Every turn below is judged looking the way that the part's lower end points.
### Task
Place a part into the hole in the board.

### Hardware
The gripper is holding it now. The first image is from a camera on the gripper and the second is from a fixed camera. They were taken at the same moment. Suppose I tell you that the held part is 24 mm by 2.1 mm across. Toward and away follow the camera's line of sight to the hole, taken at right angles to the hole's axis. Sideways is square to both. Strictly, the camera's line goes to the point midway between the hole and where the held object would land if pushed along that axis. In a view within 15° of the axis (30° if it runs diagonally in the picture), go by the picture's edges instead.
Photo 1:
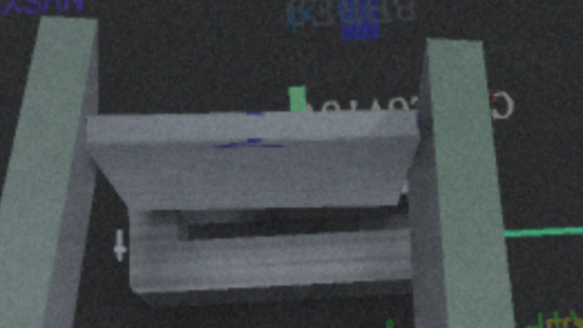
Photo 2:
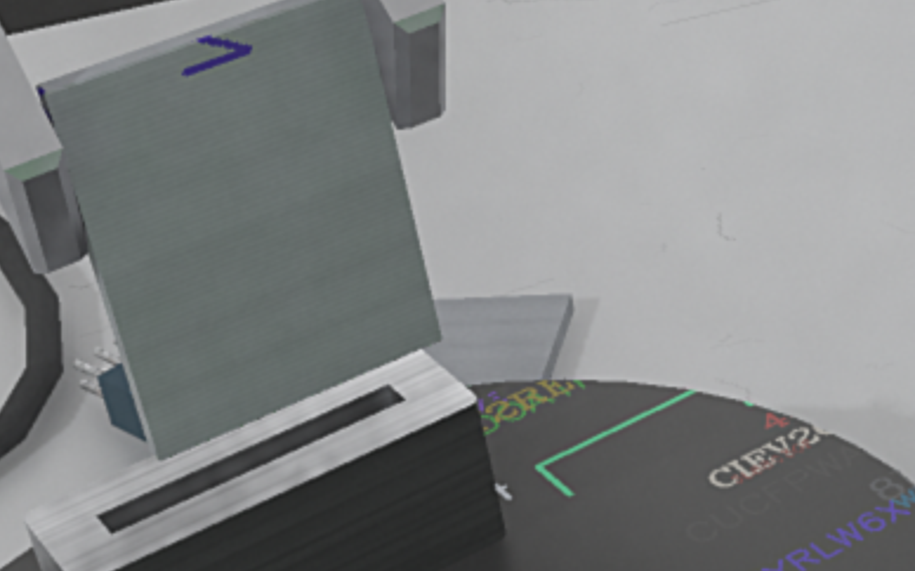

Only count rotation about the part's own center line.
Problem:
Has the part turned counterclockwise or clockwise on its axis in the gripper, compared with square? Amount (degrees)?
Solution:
4 degrees counterclockwise
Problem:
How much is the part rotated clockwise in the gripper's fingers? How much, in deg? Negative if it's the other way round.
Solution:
-4
